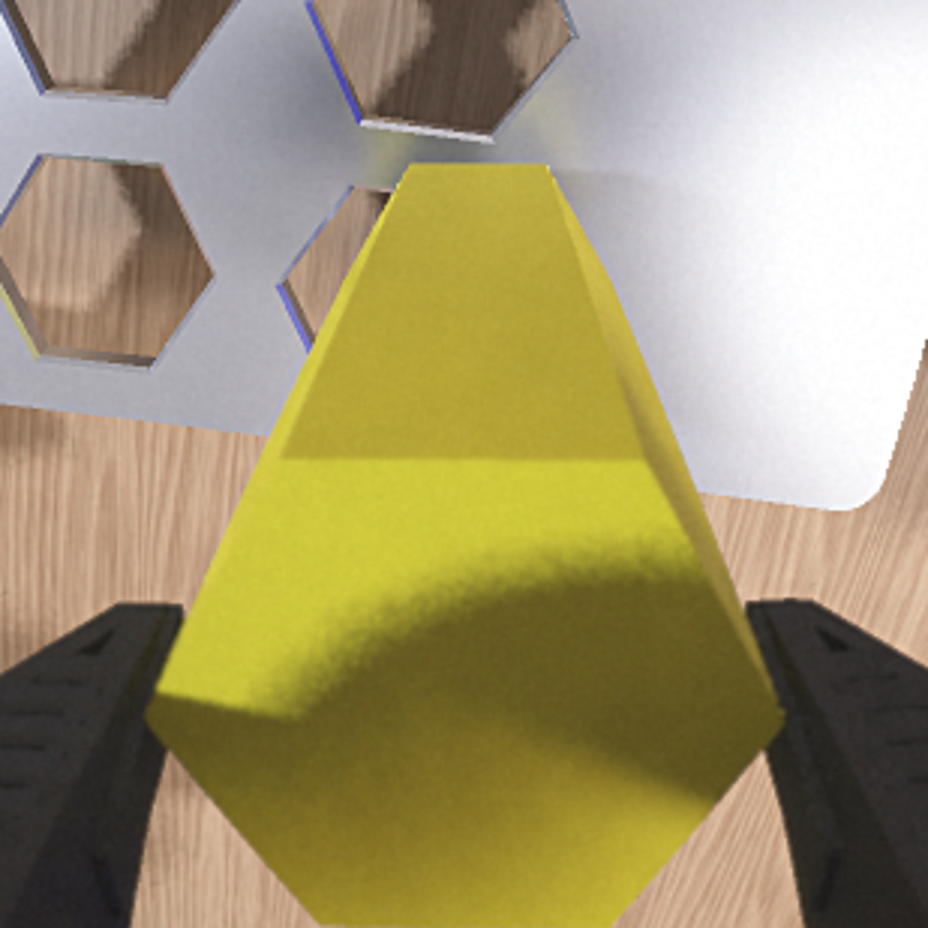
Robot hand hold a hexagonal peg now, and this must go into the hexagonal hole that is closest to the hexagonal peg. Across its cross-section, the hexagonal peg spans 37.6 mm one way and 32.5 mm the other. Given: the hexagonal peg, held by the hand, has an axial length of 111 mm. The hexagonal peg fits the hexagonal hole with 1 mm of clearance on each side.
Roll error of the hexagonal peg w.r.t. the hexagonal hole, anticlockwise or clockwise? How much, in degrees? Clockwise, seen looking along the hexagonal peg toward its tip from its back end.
8 degrees anticlockwise
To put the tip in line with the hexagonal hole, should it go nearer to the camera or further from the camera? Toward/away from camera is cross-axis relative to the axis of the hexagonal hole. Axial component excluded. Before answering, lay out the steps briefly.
Tip at (477, 276), hexagonal hole at (403, 301)
Gap along the axis ≈ 20.3 mm
Pushed straight in, it lands at (477, 239)
Its miss has a component of 68.0 px nearer to the camera
Scale that way ≈ 5.98 px/mm
Offset = 68.0 / 5.98 = 11.4 mm
So: further
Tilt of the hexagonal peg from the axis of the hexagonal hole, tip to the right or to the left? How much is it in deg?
1 degree right
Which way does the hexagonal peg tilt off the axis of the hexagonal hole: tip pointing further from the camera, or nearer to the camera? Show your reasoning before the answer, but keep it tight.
If it were straight, the hexagonal peg would be seen about 17° from end-on
It's seen about 13° from end-on
Its back end leans 17 - 13 = 4° nearer to the camera, so its tip points further from the camera
So: further
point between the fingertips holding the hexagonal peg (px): (464, 634)
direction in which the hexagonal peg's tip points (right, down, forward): [0.01, -0.41, 0.91]
